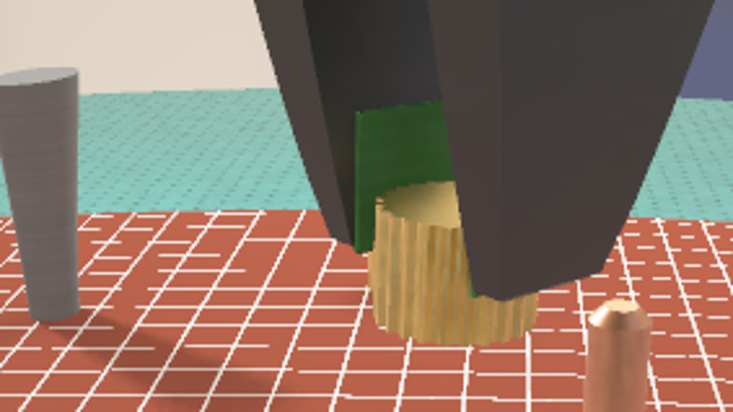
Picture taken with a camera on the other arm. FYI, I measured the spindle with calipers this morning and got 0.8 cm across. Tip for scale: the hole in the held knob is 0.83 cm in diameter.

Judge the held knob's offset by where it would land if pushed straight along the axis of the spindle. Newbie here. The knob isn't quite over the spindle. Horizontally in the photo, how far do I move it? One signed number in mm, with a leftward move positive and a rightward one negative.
-20.1 mm
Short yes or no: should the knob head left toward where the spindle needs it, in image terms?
No
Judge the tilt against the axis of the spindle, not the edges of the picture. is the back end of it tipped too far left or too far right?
right
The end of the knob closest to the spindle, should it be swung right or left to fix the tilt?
It should be swung right.
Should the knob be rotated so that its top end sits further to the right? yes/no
no
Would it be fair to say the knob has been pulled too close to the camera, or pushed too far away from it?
pulled
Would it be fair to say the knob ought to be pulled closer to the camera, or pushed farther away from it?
pushed
